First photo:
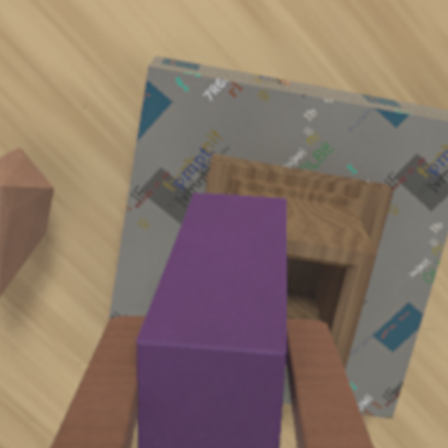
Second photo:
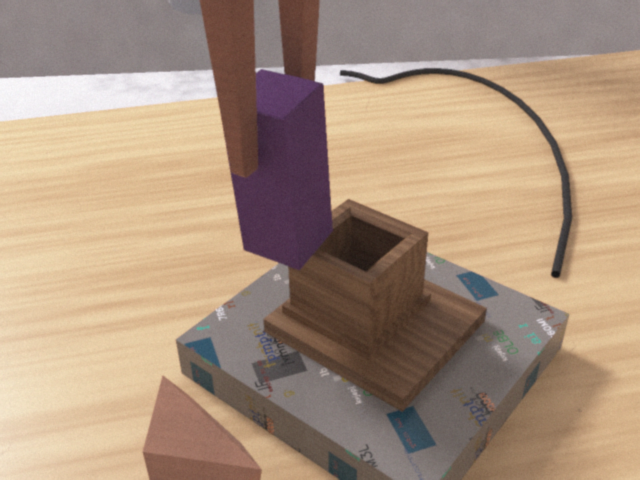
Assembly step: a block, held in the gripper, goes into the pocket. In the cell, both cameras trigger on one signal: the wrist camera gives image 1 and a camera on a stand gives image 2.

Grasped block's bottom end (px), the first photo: (238, 237)
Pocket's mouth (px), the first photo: (293, 304)
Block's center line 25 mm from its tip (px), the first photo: (227, 298)
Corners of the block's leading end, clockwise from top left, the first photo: (194, 191), (286, 197), (281, 281), (192, 274)
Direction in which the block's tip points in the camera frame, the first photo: [0.07, -0.25, 0.97]
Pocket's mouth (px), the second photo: (358, 237)
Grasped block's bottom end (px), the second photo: (288, 241)
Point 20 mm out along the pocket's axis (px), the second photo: (359, 184)
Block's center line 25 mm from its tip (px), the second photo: (281, 177)
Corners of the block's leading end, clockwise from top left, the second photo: (278, 213), (332, 231), (299, 271), (243, 251)
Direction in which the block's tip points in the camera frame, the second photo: [0.06, 0.76, 0.65]
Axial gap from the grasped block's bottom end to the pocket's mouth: 1.1 mm
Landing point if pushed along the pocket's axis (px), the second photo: (288, 243)
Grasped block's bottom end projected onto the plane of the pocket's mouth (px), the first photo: (238, 234)

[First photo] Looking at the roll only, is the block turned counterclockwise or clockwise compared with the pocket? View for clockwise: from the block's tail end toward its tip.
Counterclockwise

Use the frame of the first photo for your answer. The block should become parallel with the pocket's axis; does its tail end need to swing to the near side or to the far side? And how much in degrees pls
1° to the far side

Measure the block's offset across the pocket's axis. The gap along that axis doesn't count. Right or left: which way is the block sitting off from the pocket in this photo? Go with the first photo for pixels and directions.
left

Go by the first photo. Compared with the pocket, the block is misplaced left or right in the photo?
Left

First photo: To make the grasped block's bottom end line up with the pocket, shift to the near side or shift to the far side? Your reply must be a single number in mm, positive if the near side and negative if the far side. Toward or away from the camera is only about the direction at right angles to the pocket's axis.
-19.5

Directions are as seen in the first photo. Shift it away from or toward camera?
Away

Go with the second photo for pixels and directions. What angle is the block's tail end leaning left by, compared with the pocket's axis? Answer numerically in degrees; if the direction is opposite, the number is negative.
3

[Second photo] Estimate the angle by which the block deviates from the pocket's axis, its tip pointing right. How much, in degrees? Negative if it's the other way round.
3
